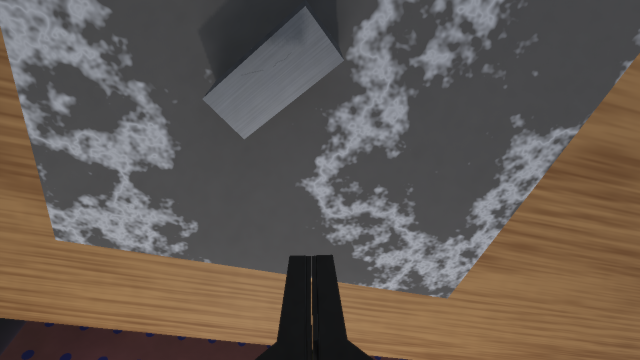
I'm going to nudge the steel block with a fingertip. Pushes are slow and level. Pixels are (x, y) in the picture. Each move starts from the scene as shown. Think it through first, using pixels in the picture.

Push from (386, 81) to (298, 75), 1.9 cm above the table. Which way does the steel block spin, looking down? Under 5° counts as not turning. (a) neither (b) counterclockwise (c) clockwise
Center of mass: (273, 71)
The line of the push goes through the center of mass.
The fingertip meets that side 48° from head-on, so it slides along it, and the force ends up right of the center of mass.
That turns it counterclockwise.
Answer: b

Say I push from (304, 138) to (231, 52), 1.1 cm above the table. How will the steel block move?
Center of mass: (273, 71)
Looking along the push, its line passes 1.1 cm left of the center of mass.
Pushing on the left turns it clockwise.
Answer: It slides, and turns clockwise by about 60° (seen from above).

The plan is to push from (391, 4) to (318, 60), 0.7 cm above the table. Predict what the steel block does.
Center of mass: (273, 71)
Looking along the push, its line passes 1.0 cm left of the center of mass.
Pushing on the left turns it clockwise.
Answer: It slides, and turns clockwise by about 15° (seen from above).

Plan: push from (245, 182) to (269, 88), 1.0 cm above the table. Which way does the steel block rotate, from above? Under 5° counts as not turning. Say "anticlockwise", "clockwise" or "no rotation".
Center of mass: (273, 71)
The line of the push goes through the center of mass.
The fingertip meets that side 57° from head-on, so it slides along it, and the force ends up left of the center of mass.
That turns it clockwise.
Answer: clockwise
